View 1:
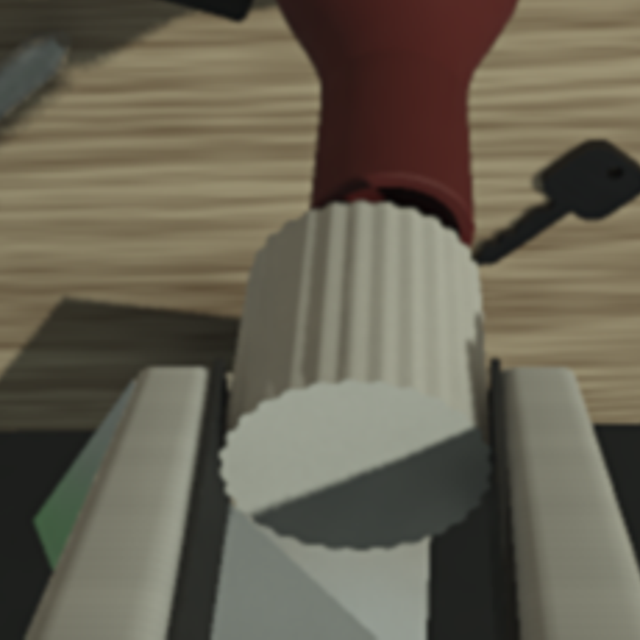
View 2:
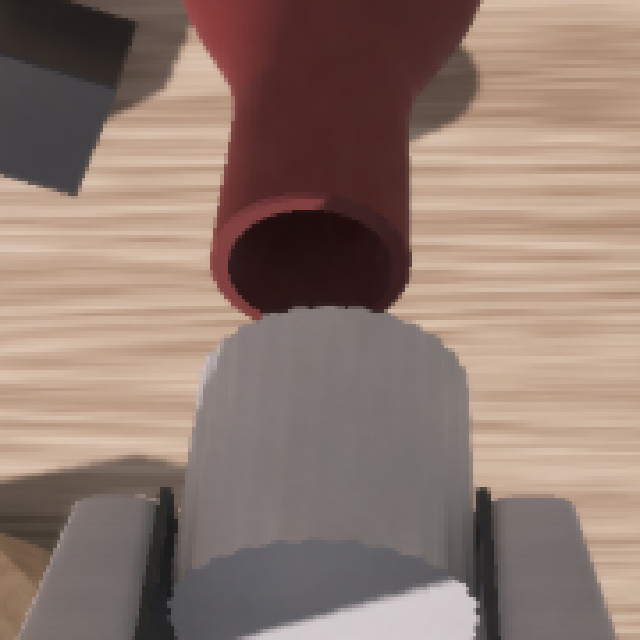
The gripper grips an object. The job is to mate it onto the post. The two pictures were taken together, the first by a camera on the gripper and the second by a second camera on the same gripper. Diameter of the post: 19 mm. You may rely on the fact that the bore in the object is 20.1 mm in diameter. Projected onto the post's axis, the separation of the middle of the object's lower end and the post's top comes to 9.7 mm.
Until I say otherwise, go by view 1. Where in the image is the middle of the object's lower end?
(364, 286)
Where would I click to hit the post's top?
(391, 233)
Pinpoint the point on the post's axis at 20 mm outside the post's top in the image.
(387, 409)
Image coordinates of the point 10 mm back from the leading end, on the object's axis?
(360, 375)
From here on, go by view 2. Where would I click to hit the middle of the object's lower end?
(334, 388)
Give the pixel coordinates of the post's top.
(310, 269)
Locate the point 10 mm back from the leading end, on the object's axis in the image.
(329, 501)
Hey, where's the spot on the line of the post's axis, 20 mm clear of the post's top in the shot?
(296, 468)
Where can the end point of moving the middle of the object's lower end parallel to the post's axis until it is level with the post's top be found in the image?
(338, 299)
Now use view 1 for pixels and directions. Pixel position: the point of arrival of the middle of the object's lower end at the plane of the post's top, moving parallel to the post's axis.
(368, 208)
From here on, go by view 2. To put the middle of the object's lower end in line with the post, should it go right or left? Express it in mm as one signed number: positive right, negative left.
-2.8
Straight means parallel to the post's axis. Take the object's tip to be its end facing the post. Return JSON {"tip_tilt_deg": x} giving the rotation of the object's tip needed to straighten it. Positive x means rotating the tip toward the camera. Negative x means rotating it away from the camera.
{"tip_tilt_deg": -4.0}
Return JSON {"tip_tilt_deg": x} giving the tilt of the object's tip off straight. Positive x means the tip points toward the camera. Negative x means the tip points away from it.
{"tip_tilt_deg": 4.0}
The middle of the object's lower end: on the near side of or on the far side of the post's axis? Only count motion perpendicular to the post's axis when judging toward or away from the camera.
far side
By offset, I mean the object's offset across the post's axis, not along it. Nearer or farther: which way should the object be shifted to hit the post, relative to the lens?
Nearer
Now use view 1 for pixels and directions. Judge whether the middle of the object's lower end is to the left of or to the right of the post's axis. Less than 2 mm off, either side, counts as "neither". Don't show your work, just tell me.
left
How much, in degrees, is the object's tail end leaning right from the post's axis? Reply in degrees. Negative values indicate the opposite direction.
+0.2
